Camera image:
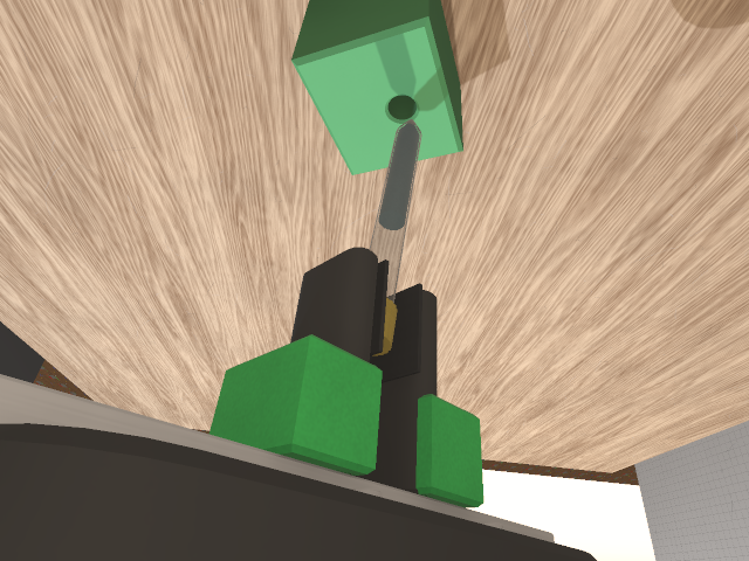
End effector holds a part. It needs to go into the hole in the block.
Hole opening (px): (402, 109)
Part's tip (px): (411, 122)
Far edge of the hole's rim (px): (401, 121)
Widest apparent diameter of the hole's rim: 29 px
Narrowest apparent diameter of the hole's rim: 25 px
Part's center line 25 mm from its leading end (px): (403, 163)
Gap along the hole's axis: 0.54 cm
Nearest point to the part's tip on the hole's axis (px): (401, 118)
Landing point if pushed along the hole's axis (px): (411, 112)
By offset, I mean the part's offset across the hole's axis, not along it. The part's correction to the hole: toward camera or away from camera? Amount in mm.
Toward camera, 1.2 mm.
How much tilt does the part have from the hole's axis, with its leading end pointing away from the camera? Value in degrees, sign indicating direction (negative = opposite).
5.7
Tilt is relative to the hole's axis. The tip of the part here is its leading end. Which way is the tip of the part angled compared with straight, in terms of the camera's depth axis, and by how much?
Away from the camera, 5.7°
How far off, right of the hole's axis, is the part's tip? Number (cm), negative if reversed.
0.36
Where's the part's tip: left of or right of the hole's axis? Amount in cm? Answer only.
0.36 cm right
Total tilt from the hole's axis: 7.4°
